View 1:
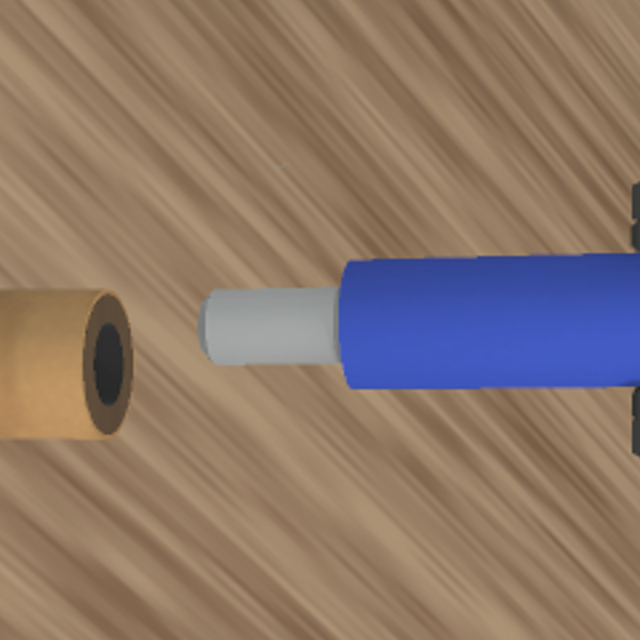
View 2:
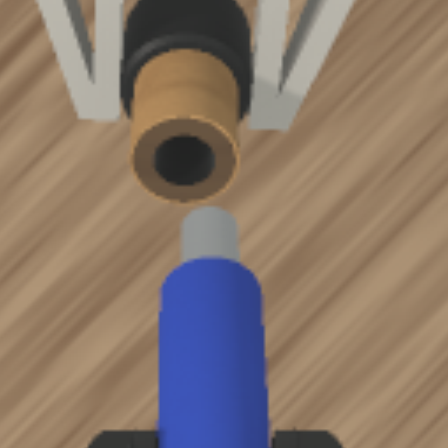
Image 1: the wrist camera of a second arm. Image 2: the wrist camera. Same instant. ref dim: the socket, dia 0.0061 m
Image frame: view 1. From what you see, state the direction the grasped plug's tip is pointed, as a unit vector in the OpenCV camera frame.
[-0.98, 0.01, 0.18]
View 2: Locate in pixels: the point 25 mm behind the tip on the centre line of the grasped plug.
(213, 401)
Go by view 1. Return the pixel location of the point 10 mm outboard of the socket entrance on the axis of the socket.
(242, 364)
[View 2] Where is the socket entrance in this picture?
(184, 160)
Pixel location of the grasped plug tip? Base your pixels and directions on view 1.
(205, 327)
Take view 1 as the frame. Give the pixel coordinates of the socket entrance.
(108, 364)
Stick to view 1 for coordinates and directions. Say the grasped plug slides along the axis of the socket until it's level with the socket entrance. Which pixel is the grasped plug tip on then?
(122, 327)
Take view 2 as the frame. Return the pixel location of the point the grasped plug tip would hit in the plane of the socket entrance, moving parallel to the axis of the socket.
(209, 185)
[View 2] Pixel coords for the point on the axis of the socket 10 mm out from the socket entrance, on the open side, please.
(182, 221)
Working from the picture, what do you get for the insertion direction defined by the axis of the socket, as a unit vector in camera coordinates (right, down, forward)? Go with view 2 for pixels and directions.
[0.00, -0.66, 0.75]
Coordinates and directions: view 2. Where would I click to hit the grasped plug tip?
(209, 224)
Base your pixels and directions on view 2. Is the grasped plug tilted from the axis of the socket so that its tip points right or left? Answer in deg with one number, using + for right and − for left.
-1
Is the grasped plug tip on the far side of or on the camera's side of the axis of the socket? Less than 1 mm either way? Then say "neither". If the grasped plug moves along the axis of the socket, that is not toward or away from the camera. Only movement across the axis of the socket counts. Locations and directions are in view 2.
Far side
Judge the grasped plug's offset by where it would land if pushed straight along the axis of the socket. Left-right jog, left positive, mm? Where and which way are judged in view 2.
2.5 mm
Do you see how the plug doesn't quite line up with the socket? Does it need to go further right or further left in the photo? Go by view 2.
It needs to go further left.
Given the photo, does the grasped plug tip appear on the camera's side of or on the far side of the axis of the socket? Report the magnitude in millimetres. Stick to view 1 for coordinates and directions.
Far side, 2.9 mm
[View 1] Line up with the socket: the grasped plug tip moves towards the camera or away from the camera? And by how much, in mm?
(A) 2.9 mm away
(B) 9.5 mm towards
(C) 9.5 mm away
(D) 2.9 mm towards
D
